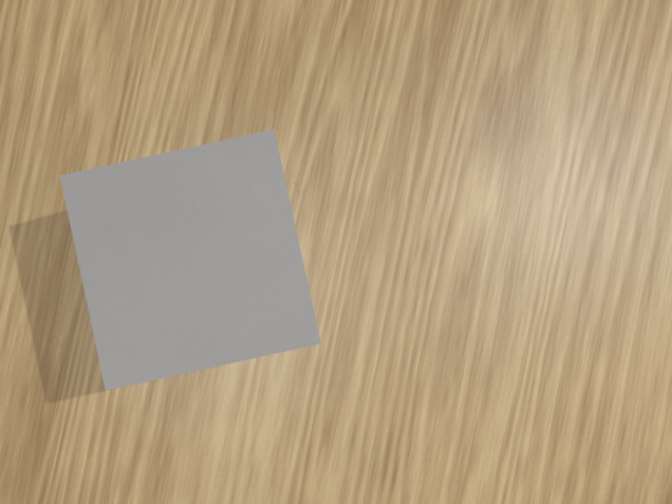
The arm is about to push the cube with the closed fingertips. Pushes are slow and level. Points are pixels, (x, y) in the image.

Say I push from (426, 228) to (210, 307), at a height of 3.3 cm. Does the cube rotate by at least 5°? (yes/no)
yes
